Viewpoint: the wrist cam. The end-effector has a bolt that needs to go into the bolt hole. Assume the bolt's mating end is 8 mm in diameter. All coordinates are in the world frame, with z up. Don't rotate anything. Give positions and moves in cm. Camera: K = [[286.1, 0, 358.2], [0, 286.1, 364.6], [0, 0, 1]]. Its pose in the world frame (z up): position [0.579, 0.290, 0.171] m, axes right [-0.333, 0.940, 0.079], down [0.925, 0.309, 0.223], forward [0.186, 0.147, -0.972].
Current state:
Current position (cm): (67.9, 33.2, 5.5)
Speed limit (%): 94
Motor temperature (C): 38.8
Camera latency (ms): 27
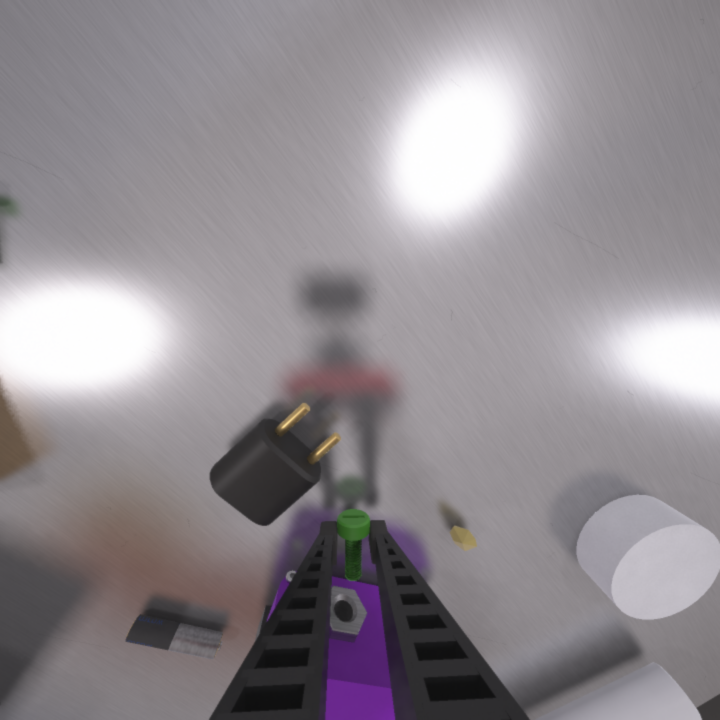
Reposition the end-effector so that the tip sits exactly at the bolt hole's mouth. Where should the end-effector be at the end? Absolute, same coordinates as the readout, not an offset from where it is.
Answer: (69.2, 33.2, 6.0)
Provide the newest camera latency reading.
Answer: 27 ms
